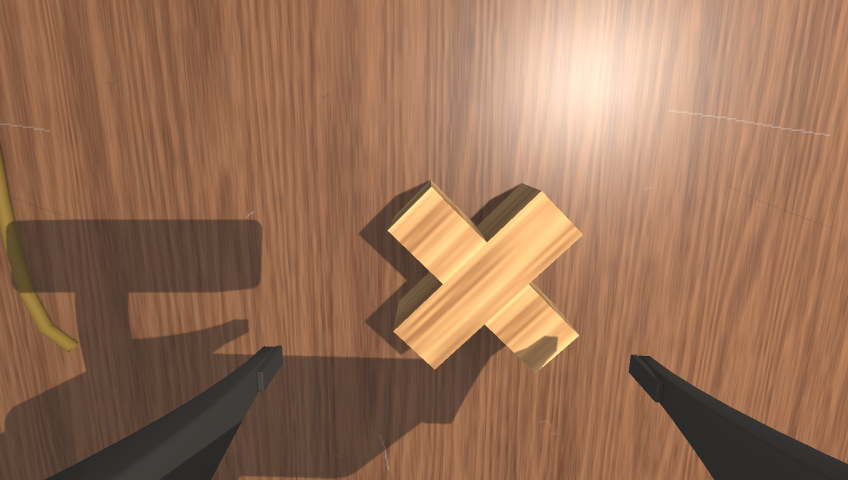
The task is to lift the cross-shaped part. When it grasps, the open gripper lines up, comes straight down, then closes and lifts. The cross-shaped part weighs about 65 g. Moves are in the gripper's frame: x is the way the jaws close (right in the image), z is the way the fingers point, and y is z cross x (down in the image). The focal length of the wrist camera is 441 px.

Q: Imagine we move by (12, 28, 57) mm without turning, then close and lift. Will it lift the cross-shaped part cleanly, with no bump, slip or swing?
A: No.
